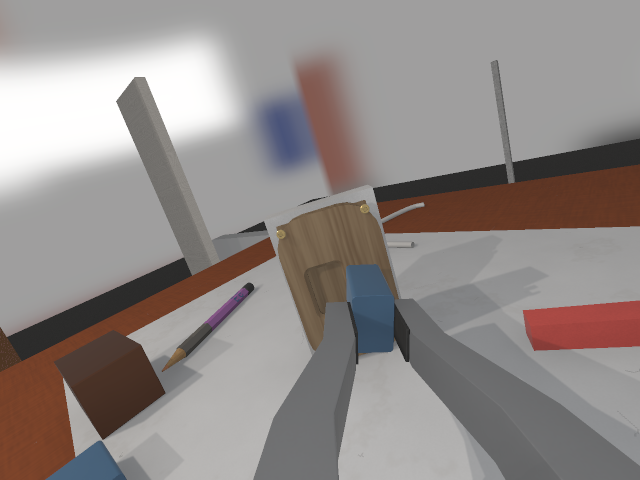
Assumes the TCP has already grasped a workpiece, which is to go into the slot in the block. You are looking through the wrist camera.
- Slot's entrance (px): (330, 290)
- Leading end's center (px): (362, 288)
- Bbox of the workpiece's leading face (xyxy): [345, 263, 379, 311]
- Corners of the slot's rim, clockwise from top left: (306, 272), (339, 262), (353, 307), (321, 316)
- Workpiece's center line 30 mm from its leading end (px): (370, 316)
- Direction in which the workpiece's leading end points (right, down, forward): [0.01, -0.26, 0.97]
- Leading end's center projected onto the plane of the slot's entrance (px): (359, 281)
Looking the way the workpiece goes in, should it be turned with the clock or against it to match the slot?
Against it
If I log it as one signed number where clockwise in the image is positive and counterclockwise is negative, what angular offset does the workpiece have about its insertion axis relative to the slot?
14°
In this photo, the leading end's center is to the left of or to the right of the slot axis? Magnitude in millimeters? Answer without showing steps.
Right, 17.5 mm
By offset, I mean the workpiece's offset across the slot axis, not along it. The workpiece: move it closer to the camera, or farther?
Farther
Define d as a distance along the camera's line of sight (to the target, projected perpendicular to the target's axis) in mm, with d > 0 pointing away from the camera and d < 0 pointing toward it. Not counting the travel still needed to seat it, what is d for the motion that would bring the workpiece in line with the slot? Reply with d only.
1.1
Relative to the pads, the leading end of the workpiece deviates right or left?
Right
